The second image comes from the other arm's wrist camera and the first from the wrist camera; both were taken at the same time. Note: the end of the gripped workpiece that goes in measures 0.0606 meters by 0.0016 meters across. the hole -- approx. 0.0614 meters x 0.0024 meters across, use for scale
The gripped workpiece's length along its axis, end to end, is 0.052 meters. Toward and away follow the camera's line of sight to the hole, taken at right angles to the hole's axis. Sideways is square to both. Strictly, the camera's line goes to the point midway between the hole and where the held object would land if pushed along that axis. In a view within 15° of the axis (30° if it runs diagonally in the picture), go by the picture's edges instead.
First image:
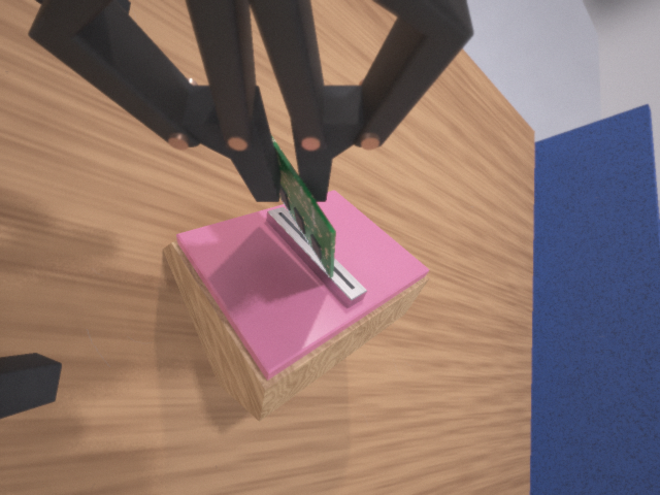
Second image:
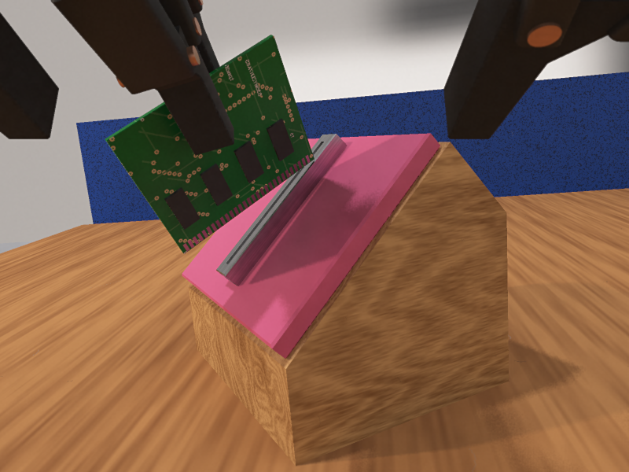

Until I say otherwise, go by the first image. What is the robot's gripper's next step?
Tilt the gripped workpiece's back end 9° right and 28° away from the camera, pivoting on its leading end. Turn it 6° counterclockwise, as seen from its back end. Move the gripped workpiece 8.9 mm right and 2.8 mm towards the camera. Then guide it straight in.
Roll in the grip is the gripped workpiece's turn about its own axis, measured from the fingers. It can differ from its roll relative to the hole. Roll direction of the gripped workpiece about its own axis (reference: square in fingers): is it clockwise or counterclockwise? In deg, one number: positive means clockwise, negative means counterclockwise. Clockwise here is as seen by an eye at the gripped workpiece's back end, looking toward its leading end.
-31
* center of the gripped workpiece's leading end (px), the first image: (299, 226)
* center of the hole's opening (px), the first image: (313, 247)
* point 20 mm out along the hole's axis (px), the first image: (321, 216)
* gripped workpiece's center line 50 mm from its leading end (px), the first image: (286, 163)
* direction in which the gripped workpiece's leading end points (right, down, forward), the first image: [0.00, 0.33, 0.94]
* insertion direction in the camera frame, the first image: [-0.22, 0.70, 0.68]
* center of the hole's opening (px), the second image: (276, 200)
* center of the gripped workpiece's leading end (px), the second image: (250, 204)
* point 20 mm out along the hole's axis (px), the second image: (239, 166)
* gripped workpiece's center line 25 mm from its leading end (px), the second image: (226, 153)
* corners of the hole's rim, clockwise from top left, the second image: (321, 142), (323, 141), (228, 263), (226, 262)
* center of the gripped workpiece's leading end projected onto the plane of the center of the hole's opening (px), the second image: (267, 218)
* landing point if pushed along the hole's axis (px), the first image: (297, 239)
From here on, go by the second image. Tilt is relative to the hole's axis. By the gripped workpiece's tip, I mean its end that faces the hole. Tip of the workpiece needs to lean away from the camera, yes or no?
No
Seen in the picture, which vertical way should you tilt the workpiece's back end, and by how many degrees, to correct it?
Down, 17°
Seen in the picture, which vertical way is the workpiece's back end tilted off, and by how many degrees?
Up, 17°
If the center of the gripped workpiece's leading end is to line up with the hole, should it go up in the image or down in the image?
up
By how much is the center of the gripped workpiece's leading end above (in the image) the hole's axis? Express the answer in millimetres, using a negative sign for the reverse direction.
-7.3
